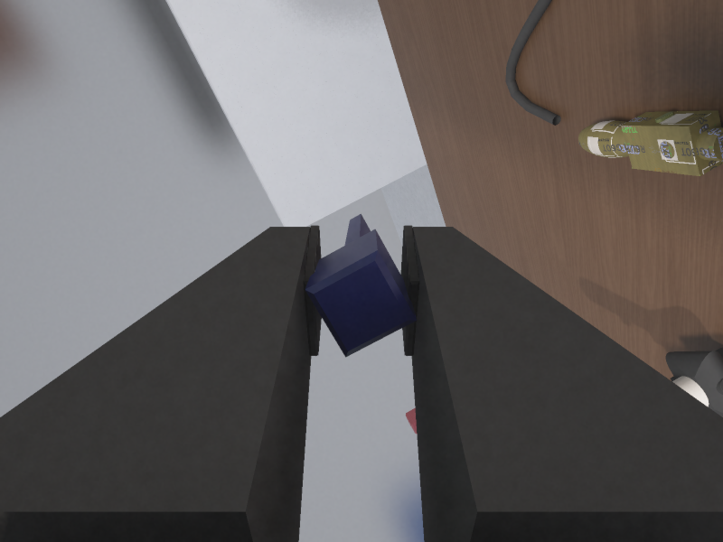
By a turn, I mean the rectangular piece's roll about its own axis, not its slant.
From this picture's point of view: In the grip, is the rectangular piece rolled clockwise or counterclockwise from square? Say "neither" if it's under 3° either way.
Counterclockwise
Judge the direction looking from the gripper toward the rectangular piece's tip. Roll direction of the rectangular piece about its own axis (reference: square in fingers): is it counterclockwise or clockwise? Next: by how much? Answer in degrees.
29° counterclockwise
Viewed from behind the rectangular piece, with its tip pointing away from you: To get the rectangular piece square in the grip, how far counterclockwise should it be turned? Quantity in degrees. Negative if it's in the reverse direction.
-29
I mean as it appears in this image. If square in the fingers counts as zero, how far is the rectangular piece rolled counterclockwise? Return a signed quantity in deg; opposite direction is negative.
+29
